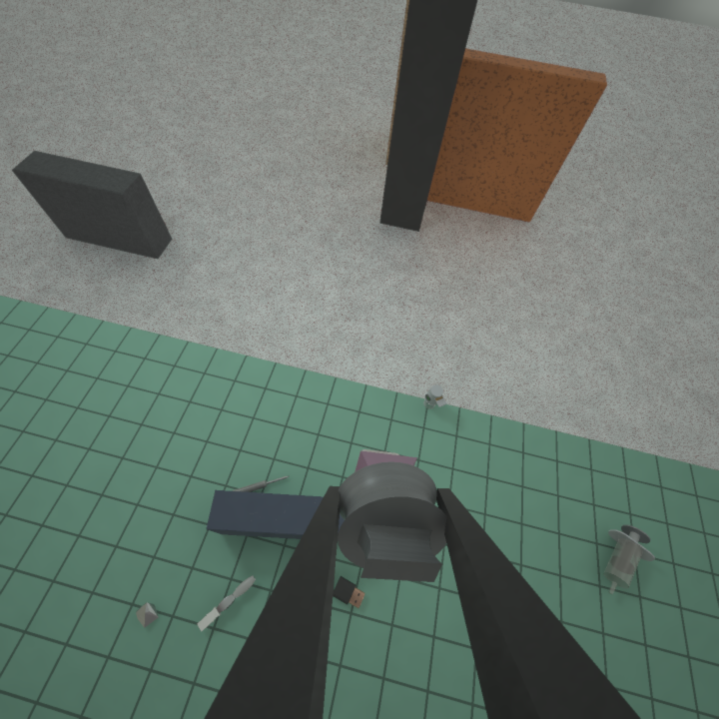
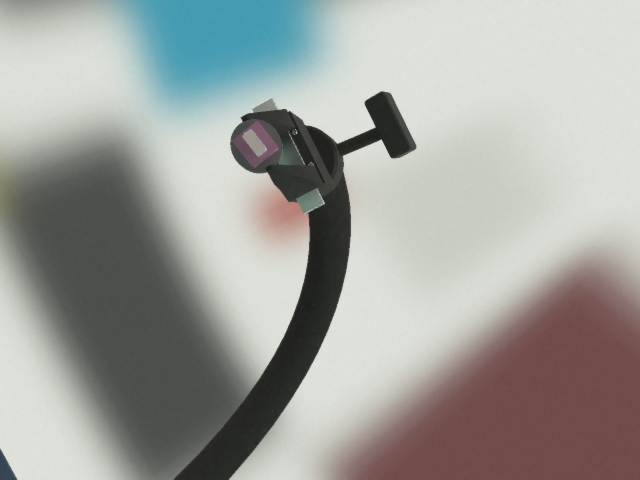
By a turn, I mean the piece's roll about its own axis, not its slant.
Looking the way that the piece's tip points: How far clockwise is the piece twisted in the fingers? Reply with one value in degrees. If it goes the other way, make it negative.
12

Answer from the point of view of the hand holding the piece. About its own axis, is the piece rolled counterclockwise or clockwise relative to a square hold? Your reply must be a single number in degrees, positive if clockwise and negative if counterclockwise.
12

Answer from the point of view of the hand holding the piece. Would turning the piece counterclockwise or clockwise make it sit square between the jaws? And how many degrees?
counterclockwise, 12 deg

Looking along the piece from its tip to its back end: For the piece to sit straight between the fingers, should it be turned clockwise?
yes
